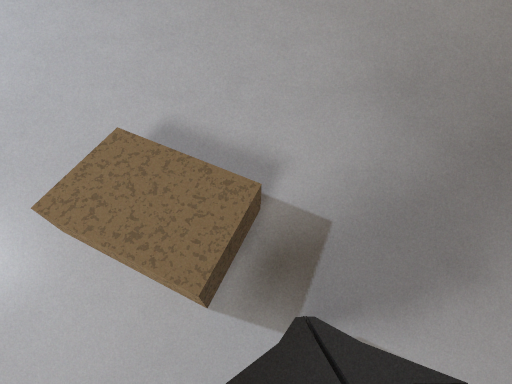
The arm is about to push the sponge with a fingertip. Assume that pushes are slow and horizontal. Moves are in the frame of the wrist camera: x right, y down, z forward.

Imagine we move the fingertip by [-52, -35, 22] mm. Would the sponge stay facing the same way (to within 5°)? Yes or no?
Yes

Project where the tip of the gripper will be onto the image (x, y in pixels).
[194, 239]

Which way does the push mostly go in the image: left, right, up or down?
left

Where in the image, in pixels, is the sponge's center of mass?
[157, 208]
